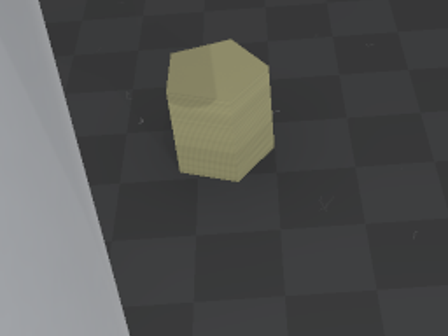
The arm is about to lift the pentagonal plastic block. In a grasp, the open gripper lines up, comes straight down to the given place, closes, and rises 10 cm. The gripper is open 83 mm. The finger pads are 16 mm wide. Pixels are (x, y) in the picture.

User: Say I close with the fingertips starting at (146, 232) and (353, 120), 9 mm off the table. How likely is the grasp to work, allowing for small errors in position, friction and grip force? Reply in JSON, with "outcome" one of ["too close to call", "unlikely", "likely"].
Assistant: {"outcome": "unlikely"}
